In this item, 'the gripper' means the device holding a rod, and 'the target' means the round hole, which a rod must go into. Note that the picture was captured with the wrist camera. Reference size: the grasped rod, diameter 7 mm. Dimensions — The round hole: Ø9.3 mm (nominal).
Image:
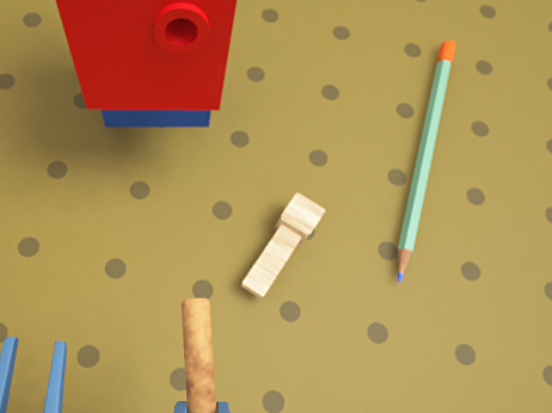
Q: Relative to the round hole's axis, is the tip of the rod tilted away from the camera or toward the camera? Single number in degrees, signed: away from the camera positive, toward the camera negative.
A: -15.6
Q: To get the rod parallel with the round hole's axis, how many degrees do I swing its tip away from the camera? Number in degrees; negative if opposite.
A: 15.6
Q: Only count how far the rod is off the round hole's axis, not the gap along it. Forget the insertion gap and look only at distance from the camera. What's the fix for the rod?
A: Move it toward the camera.
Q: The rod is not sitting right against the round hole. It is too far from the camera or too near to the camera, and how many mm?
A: Too far from the camera, by 5 mm.
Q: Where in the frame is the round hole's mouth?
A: (181, 32)
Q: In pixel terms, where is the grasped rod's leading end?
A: (195, 298)
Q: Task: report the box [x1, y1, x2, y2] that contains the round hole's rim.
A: [164, 18, 197, 45]
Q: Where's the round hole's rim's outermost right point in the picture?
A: (197, 31)
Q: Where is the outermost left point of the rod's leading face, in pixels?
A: (184, 299)
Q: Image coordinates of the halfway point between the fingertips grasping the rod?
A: (201, 408)
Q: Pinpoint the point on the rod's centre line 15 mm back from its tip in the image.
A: (198, 359)
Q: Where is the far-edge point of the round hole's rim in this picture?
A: (181, 45)
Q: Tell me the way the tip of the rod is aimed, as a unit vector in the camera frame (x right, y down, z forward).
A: [-0.06, -1.00, 0.00]
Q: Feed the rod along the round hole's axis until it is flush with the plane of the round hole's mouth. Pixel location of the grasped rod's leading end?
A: (185, 45)
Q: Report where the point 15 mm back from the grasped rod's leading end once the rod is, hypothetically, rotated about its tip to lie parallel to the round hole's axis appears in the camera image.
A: (197, 360)
